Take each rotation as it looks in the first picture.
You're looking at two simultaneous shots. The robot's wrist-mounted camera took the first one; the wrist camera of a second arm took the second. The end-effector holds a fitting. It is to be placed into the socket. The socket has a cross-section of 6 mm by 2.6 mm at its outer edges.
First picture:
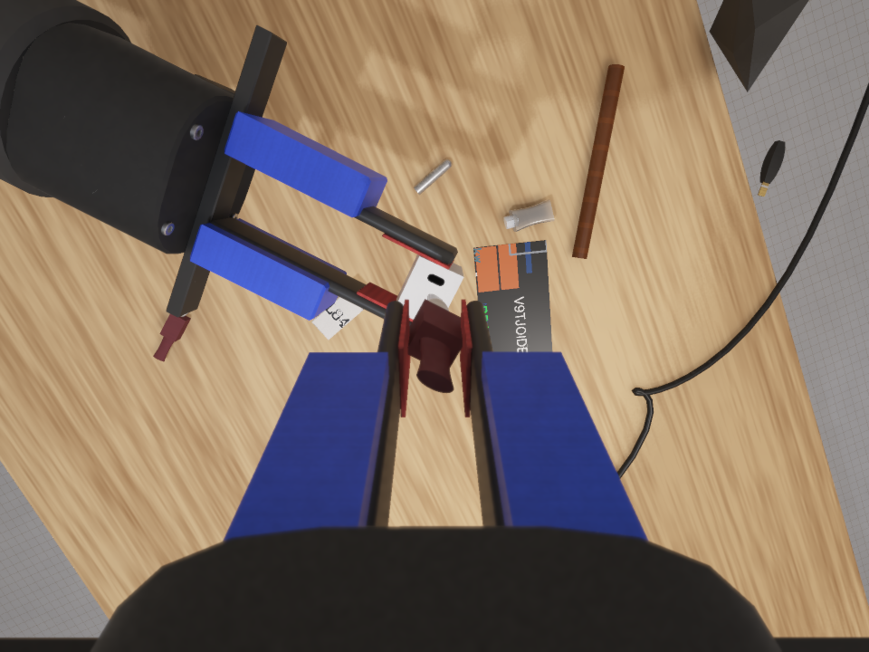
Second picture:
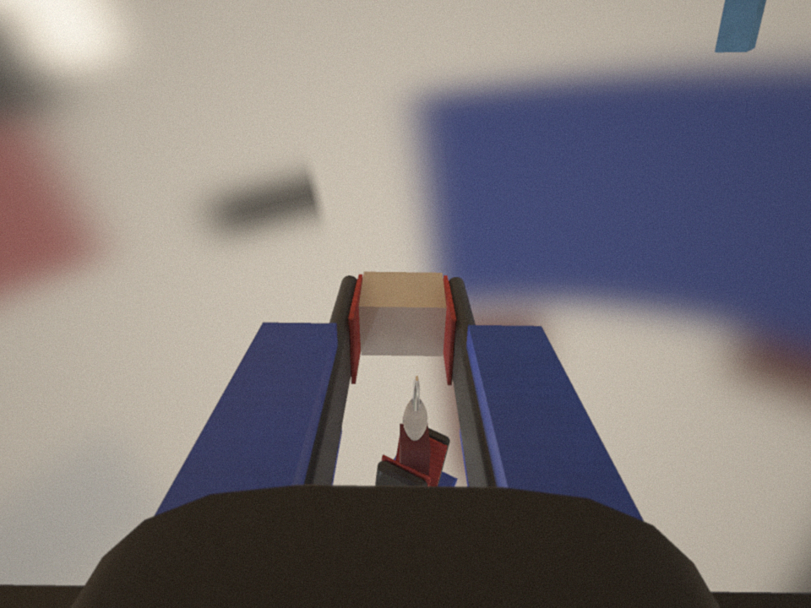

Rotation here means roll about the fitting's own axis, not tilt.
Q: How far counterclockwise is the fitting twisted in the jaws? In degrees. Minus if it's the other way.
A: -28
